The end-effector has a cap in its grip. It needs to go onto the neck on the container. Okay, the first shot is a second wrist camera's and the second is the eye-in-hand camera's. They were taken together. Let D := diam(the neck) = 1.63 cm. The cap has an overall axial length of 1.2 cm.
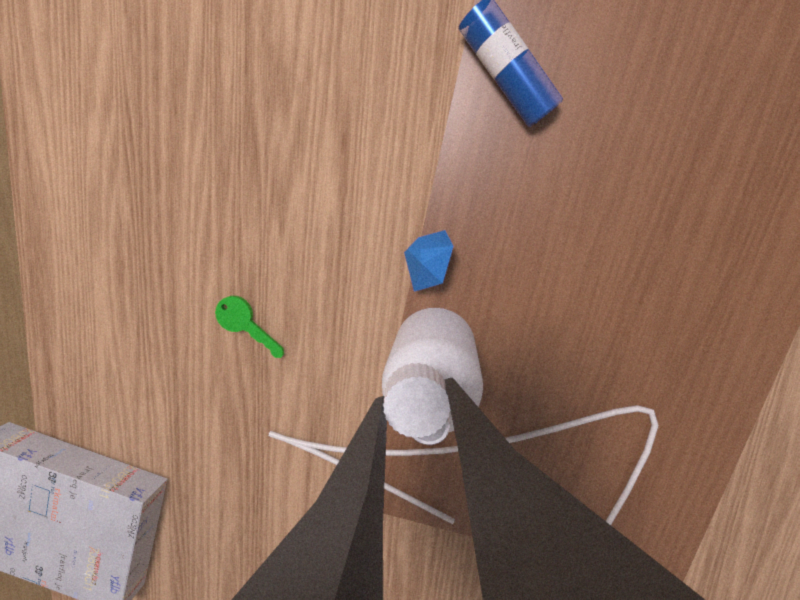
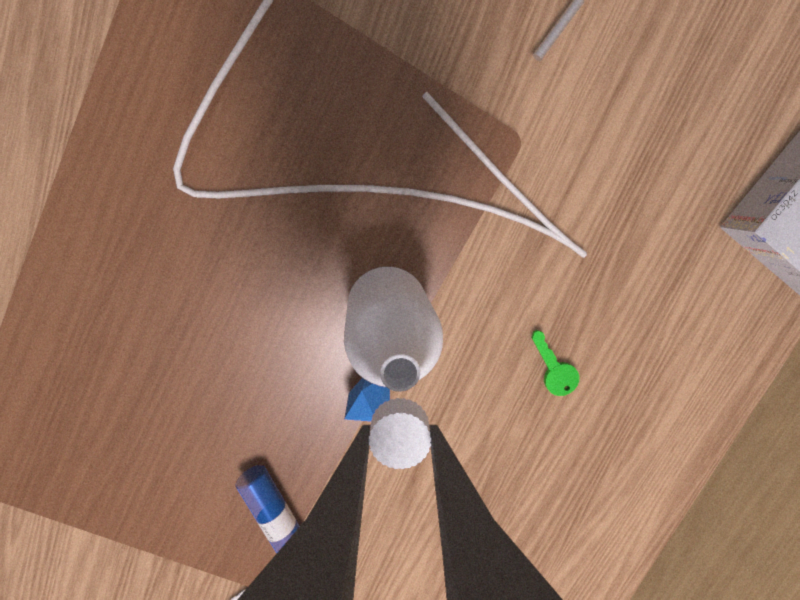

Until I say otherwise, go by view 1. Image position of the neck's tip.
[428, 426]

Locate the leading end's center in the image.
[416, 391]

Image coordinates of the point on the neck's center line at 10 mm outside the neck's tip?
[427, 439]

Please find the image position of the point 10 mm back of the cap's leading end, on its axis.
[416, 404]

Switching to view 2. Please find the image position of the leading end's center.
[399, 424]

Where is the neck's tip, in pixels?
[400, 373]

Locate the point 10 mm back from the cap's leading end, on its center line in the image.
[399, 438]

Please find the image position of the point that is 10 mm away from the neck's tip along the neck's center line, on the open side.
[402, 384]

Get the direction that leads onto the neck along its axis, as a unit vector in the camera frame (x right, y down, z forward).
[-0.08, -0.27, 0.96]

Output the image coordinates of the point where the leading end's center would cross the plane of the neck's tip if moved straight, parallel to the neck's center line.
[398, 414]

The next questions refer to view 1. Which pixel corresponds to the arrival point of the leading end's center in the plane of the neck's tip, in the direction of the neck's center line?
[417, 383]

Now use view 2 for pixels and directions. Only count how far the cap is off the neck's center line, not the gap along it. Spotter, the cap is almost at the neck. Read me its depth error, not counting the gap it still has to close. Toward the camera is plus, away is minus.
-17.9 mm

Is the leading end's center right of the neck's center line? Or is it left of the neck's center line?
left

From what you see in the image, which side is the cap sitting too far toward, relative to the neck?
The left

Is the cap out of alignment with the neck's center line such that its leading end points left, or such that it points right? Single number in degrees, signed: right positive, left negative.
4

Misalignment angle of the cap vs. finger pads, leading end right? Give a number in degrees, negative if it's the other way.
0

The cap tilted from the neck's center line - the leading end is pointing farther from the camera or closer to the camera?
farther

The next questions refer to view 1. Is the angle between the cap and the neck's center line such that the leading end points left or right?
left

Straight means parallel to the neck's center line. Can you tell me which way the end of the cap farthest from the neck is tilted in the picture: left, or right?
Right

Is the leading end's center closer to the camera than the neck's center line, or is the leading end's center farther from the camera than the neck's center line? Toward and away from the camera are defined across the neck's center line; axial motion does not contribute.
closer

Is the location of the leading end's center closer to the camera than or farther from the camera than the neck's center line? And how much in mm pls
closer, 17.2 mm
